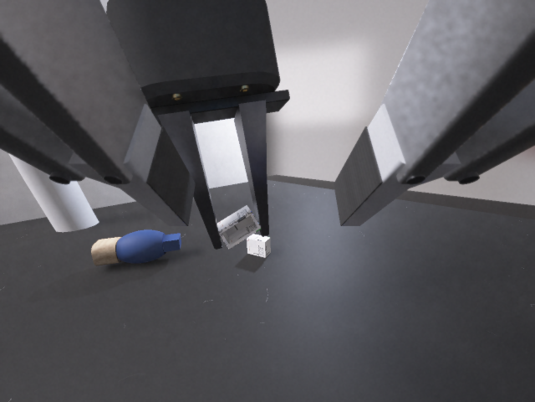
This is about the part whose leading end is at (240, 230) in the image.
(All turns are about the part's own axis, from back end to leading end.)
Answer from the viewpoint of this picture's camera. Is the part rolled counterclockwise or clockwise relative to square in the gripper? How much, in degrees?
Counterclockwise, 19 deg
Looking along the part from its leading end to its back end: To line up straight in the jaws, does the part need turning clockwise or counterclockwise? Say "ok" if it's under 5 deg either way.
Clockwise
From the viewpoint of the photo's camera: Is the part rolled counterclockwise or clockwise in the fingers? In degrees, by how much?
Counterclockwise, 19 deg
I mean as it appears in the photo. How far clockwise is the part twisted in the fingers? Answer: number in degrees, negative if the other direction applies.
-19
